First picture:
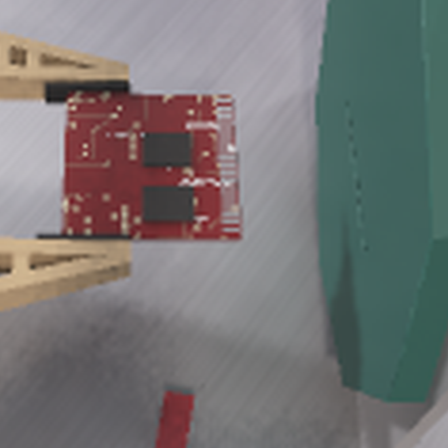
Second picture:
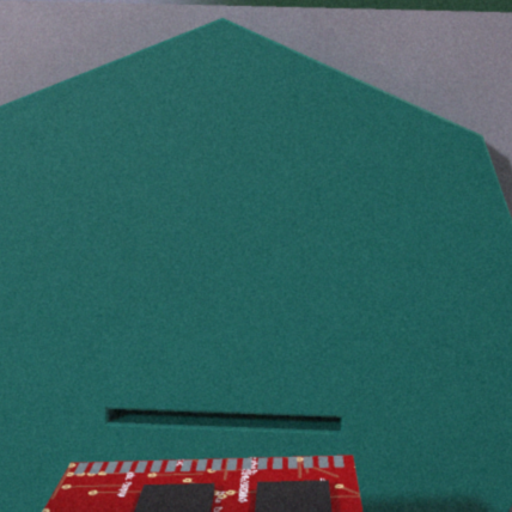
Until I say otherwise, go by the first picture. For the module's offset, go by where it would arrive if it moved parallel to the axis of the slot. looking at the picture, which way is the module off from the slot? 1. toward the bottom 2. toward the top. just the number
2

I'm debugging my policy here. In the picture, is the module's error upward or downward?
Upward

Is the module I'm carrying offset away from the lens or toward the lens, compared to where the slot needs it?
It's offset toward the lens.
